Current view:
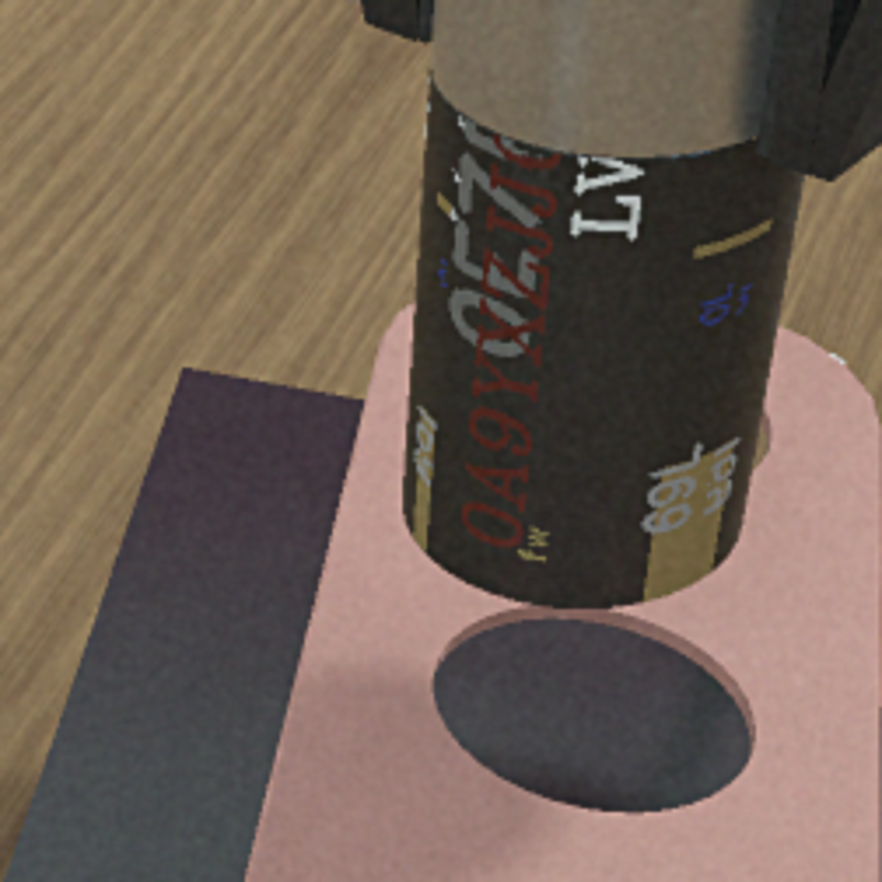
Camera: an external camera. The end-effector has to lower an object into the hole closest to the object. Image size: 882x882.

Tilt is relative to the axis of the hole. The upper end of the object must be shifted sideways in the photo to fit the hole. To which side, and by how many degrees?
Right, 7°

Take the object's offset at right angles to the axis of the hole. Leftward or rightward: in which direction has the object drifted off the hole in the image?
Leftward

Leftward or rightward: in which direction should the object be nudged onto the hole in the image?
Rightward

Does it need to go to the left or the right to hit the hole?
right
